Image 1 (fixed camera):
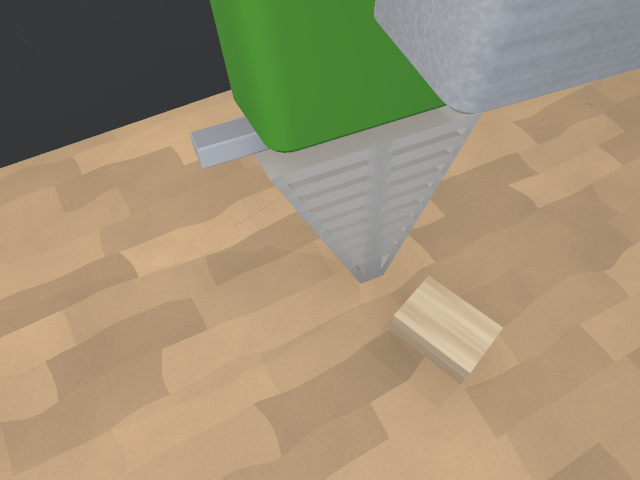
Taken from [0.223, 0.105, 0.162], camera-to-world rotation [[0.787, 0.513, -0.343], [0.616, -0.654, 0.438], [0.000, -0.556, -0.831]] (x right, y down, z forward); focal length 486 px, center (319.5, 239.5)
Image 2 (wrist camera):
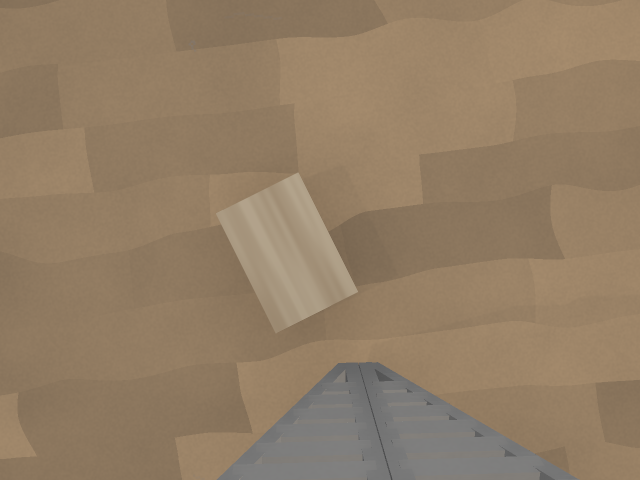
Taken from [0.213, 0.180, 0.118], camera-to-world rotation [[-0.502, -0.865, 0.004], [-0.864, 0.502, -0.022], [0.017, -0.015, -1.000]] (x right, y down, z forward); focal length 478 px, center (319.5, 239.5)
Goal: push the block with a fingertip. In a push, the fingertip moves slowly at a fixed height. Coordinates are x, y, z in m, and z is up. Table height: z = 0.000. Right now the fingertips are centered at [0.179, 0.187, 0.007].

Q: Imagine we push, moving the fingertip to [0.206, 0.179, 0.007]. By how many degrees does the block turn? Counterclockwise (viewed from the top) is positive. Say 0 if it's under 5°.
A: 19
